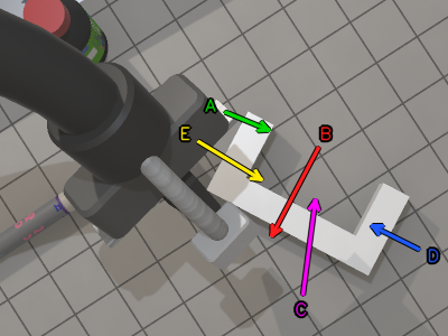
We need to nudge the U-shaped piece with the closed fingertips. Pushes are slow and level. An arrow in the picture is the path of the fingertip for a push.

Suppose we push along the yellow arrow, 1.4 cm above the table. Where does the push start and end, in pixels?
From (198, 141) to (260, 179)

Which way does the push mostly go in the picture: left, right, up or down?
right

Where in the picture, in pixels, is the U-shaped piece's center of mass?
(301, 204)

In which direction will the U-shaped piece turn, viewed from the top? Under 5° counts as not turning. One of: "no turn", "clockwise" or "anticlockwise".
no turn
